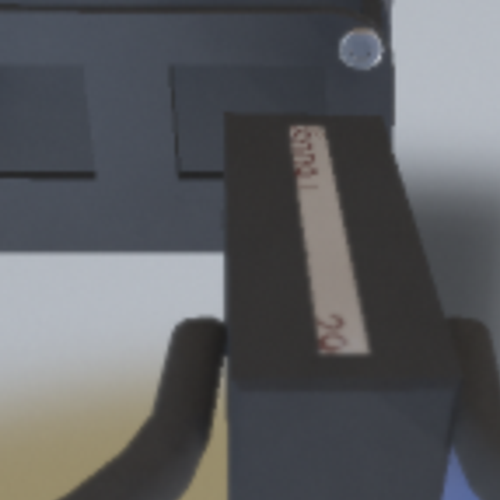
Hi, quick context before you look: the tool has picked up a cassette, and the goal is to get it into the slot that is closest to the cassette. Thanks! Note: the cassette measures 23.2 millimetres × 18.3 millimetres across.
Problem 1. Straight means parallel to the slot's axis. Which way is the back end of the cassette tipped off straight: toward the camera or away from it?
The back end is tipped away from the camera.
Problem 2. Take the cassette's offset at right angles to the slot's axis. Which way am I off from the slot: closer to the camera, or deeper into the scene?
Deeper into the scene.
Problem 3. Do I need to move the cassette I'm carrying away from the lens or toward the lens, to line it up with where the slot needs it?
I need to move it toward the lens.
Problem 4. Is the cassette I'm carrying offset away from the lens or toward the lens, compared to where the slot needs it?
It's offset away from the lens.
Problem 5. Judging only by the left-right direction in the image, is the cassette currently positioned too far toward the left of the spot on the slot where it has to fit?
No
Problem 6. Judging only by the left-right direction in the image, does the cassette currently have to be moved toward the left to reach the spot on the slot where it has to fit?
Yes
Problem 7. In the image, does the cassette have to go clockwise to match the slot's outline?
No.
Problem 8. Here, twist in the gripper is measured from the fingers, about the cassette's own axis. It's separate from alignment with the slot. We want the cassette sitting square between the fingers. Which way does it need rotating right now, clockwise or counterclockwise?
It needs rotating counterclockwise, by 4°.
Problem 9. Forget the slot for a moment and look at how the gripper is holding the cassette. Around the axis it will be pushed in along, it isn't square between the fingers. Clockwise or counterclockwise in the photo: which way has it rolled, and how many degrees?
clockwise, 4 degrees
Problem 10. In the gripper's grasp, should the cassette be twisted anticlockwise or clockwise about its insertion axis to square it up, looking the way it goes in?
Anticlockwise
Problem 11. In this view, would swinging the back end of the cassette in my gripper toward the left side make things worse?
No
